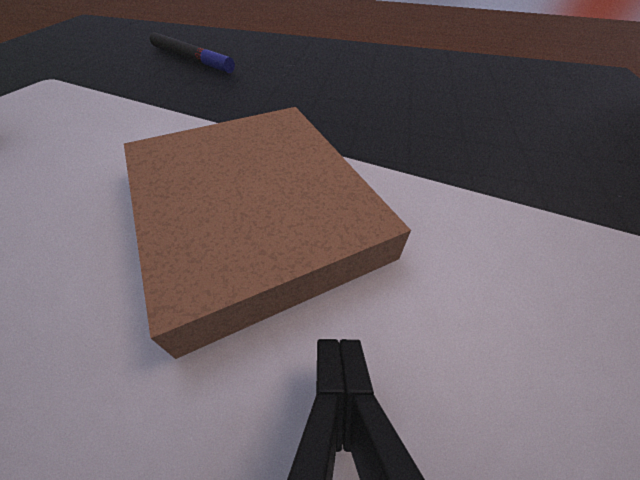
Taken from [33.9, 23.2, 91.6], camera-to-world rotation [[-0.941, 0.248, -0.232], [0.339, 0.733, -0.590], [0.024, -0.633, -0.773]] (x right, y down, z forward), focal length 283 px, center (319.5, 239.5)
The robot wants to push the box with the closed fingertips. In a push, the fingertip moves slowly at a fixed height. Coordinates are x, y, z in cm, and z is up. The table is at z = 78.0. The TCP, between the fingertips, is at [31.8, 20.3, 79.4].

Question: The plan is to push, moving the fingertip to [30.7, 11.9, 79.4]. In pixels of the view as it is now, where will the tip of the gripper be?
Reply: [302, 216]

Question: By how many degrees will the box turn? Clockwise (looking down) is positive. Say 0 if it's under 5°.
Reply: -12

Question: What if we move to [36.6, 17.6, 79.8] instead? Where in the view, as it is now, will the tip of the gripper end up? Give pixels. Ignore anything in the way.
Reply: [207, 335]
